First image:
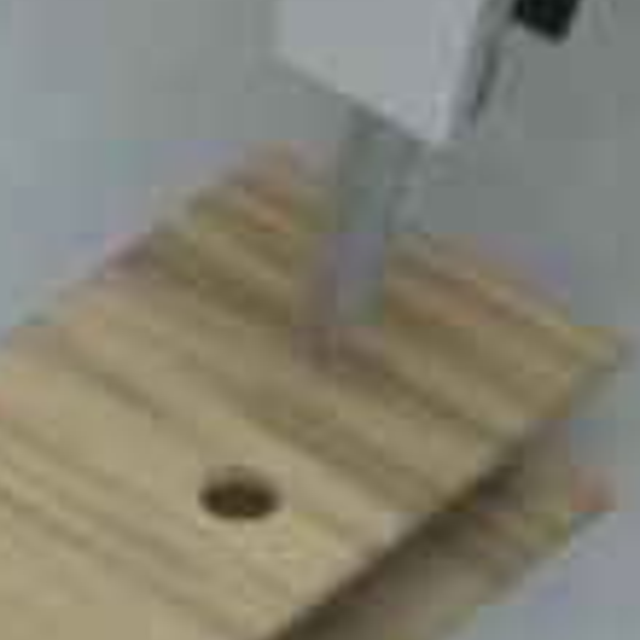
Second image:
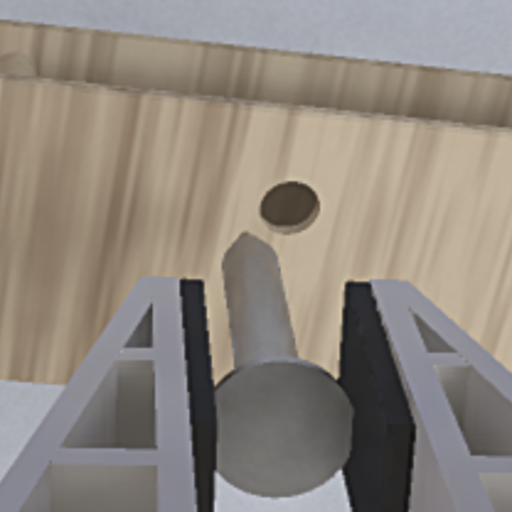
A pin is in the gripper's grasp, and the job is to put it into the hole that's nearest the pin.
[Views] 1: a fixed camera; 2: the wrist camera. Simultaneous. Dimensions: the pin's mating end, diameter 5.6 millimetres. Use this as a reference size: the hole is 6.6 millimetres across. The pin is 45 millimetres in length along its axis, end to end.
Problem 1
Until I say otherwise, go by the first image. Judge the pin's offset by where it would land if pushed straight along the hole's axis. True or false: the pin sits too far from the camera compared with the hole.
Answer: True
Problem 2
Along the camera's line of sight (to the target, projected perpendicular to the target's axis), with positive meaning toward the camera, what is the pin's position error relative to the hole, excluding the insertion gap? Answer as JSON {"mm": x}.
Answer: {"mm": -4}
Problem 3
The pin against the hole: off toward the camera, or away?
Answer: away
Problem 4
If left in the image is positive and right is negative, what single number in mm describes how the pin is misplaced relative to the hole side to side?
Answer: -5 mm
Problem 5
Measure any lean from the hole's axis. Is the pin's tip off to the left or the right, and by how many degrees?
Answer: The left, 9°
